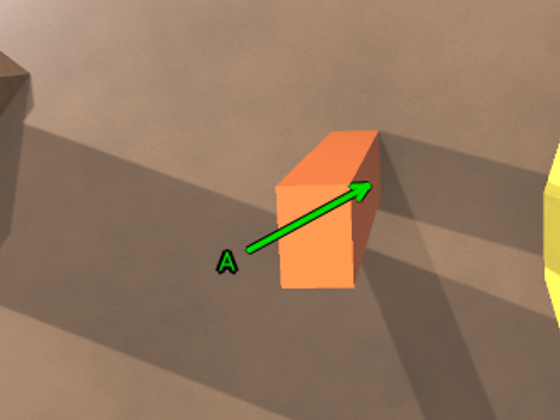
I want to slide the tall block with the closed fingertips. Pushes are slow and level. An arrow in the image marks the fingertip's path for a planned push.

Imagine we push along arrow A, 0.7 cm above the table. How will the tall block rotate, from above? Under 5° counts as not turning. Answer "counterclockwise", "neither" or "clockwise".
counterclockwise
